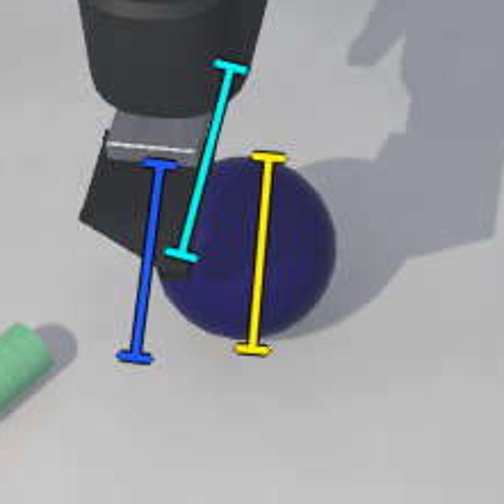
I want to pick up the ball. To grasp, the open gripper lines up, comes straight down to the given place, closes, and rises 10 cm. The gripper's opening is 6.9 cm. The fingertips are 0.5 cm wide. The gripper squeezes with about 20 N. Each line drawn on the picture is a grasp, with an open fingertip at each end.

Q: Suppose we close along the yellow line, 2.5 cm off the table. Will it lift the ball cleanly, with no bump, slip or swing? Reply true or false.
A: true
